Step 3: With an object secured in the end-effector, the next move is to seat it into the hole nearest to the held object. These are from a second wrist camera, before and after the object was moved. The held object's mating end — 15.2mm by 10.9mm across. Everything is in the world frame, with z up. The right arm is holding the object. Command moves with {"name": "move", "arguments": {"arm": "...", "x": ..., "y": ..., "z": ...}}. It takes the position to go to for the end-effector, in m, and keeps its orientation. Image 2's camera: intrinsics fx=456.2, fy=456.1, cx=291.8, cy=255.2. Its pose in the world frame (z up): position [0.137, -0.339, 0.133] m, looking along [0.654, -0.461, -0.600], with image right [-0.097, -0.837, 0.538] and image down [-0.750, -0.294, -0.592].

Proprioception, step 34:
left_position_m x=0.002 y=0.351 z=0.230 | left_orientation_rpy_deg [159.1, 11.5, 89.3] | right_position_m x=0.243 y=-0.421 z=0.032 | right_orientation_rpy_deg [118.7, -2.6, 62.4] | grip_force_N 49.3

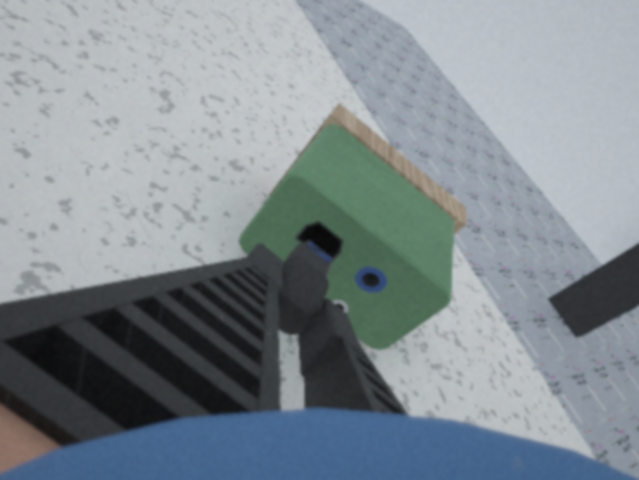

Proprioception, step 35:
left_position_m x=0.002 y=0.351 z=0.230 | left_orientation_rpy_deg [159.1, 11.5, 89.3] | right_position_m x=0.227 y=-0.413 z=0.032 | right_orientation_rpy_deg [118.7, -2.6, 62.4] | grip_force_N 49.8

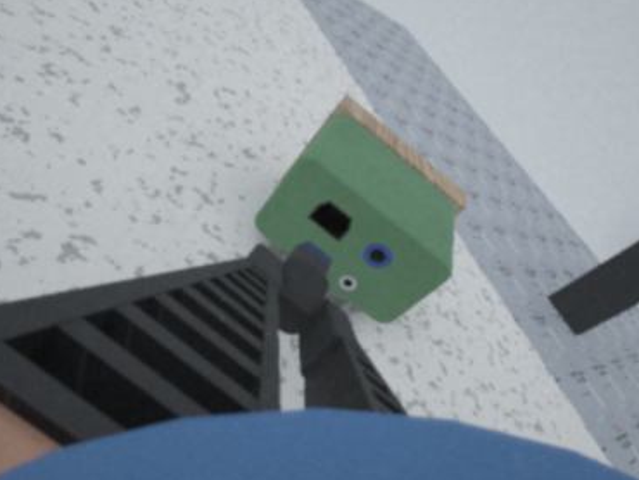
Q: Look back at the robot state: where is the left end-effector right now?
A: x=0.002 y=0.351 z=0.230
